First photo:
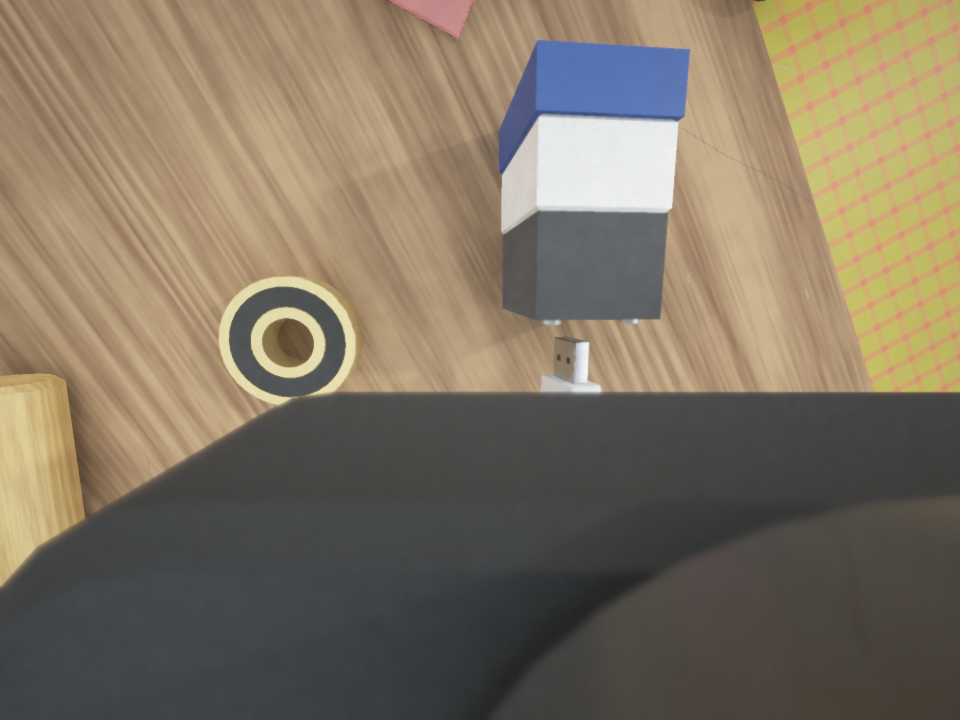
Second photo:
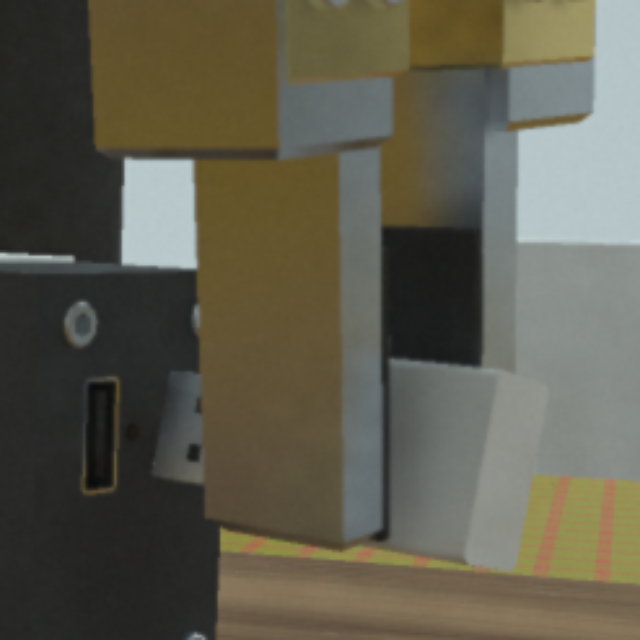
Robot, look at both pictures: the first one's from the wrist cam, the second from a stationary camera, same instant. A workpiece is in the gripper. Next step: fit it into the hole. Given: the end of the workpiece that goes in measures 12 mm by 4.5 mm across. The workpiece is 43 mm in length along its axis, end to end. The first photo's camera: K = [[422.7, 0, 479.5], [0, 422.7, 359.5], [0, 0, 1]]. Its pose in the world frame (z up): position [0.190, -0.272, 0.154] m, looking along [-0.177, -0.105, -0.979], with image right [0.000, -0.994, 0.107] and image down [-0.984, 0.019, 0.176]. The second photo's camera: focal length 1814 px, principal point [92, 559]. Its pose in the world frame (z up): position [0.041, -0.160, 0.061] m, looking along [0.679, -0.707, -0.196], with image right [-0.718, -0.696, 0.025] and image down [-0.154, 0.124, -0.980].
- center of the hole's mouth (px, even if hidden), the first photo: [555, 314]
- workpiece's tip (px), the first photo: [571, 339]
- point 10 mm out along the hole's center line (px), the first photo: [554, 349]
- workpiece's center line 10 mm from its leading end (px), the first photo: [569, 372]
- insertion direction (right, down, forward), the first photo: [0.00, -0.98, -0.18]
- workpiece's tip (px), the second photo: [172, 426]
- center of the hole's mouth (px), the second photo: [100, 435]
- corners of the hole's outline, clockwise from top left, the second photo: [86, 382], [116, 380], [113, 487], [84, 491]
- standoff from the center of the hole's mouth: 6.9 mm
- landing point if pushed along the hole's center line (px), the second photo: [126, 420]
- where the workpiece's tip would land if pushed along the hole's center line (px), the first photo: [571, 315]
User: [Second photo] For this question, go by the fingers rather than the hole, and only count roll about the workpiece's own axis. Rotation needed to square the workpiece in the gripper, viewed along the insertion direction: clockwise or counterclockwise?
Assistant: Counterclockwise
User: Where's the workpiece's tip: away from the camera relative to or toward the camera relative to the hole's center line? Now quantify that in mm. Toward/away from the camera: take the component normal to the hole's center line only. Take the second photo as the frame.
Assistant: 4.0 mm away
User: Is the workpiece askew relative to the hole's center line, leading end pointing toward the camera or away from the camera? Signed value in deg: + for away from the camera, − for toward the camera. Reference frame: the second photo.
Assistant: 0
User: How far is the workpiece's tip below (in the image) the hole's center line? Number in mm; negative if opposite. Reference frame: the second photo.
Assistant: -2.1
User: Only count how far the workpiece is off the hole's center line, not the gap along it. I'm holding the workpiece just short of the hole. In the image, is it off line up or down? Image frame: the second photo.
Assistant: up
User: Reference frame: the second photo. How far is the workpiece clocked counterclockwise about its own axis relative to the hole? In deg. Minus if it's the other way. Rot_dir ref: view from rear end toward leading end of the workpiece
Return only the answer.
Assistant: -13
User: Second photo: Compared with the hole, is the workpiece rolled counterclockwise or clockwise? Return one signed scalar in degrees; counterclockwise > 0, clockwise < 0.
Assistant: -13
